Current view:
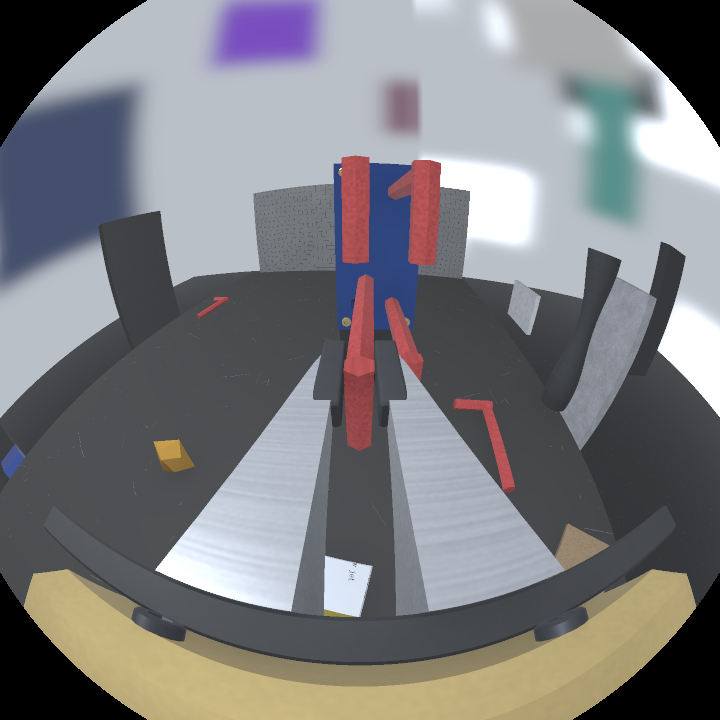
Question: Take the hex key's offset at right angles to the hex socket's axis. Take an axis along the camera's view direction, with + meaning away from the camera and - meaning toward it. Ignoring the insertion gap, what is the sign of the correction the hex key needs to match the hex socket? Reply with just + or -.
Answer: +
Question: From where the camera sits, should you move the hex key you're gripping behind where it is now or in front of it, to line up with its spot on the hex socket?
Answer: Behind
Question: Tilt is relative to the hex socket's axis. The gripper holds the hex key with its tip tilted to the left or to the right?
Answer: The tip is tilted to the right.
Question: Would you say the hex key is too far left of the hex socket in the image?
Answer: No
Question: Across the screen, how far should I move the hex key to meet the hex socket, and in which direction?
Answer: 4.6 mm to the left
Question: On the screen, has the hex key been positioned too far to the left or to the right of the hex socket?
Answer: It has been positioned too far to the right.
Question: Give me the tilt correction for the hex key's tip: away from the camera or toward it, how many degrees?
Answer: Away from the camera, 3.5°
